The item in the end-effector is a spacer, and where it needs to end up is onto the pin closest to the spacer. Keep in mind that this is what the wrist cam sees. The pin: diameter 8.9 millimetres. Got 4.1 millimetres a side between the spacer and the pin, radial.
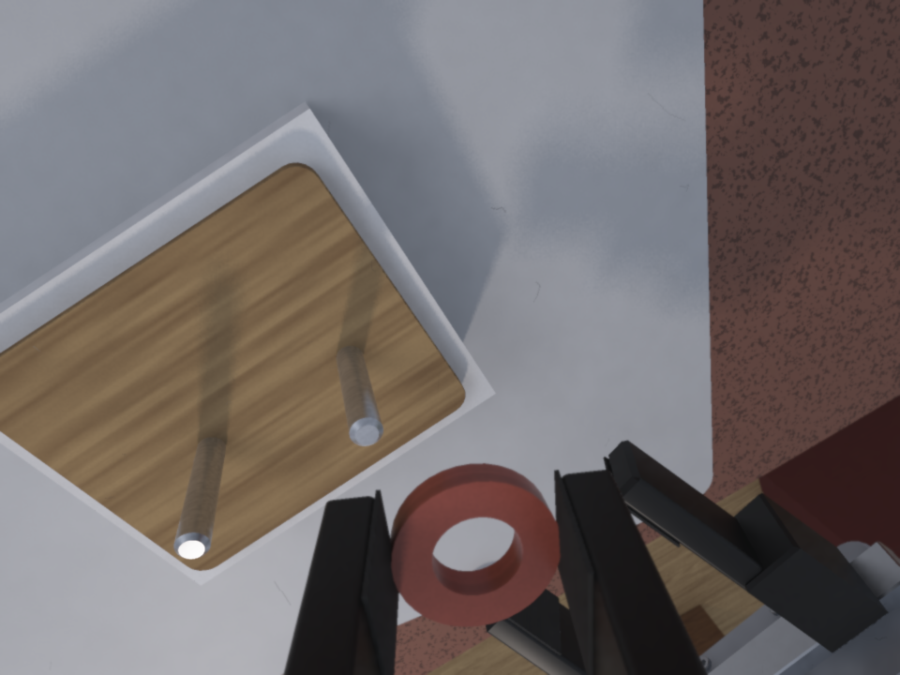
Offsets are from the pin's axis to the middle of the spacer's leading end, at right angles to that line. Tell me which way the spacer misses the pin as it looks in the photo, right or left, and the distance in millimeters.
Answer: Right, 15.5 millimeters

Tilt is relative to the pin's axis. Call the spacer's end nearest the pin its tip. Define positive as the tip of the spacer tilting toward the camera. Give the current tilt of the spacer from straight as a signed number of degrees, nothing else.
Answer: -10

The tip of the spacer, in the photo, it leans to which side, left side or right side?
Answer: right

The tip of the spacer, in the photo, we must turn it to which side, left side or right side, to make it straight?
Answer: left
